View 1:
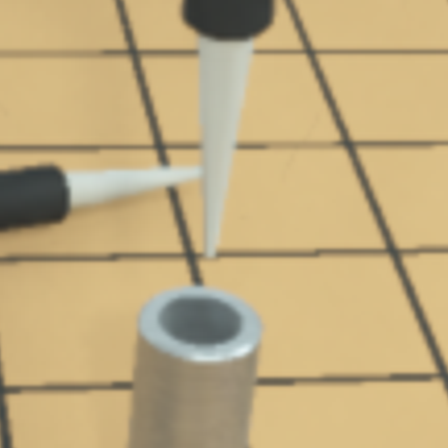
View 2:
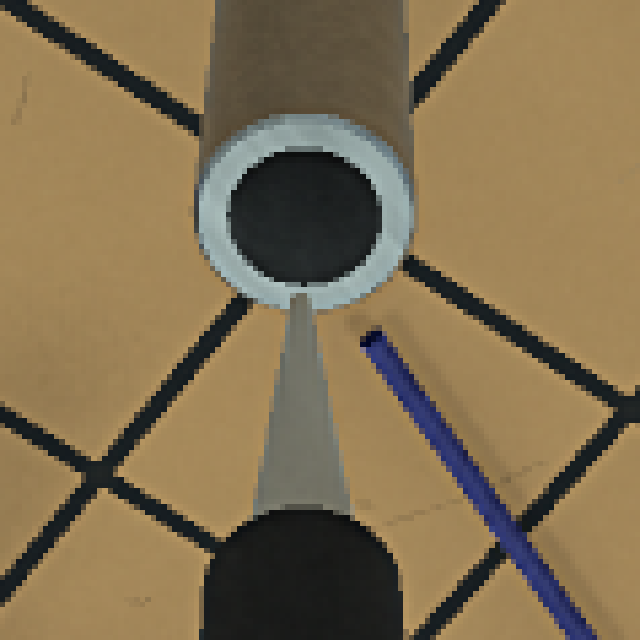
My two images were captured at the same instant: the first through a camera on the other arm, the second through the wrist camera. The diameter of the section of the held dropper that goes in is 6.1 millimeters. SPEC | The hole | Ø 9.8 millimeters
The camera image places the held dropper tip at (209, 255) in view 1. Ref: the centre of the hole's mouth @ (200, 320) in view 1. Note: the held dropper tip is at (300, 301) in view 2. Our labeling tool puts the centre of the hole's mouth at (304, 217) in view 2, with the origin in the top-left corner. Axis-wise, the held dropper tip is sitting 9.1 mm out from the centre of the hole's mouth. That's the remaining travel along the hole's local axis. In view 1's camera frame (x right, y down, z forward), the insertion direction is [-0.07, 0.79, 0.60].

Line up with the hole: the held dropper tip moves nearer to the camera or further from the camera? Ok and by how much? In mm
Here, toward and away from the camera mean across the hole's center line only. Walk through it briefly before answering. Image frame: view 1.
View 1: tip at (209, 255), hole at (200, 320)
View 2: tip at (300, 301), hole at (304, 217)
Let g be the gap along the axis, d the offset away from view 1's camera, and s the offset to the right in view 1
s ≈ 0.2 mm
In view 1 it looks 7.3 mm out along the axis: 0.82 g + 0.58 d = 7.3
In view 2 it looks 4.9 mm out along the axis: 0.5 g - 0.59 d + 0.64 s = 4.9
Solving: g = 9.1 mm, d = -0.3 mm
Final answer: Further, 0.3 mm
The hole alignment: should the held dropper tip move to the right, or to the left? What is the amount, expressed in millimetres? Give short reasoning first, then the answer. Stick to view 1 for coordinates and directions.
Tip at (209, 255), hole at (200, 320)
Gap along the axis ≈ 9.1 mm
Pushed straight in, it lands at (202, 322)
Its miss has a component of 1.7 px to the right
Scale that way ≈ 8.81 px/mm
Offset = 1.7 / 8.81 = 0.2 mm
Final answer: Left, 0.2 mm
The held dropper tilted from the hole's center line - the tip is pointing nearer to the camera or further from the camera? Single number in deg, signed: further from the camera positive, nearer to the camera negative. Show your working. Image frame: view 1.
If it were straight, the held dropper would be seen about 56° from end-on
It's seen about 59° from end-on
Its back end leans 59 - 56 = 3° further from the camera, so its tip points nearer to the camera
Final answer: -3
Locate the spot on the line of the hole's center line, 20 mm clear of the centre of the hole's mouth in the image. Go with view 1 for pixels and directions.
(216, 169)
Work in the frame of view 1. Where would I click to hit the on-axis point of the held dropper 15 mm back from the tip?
(218, 134)
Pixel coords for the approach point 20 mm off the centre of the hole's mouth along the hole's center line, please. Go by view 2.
(299, 402)
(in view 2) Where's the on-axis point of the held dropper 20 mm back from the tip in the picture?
(301, 492)
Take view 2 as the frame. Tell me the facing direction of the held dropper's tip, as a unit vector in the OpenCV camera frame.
[0.00, -0.30, 0.95]
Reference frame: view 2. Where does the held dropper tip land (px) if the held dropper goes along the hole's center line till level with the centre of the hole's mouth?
(303, 222)
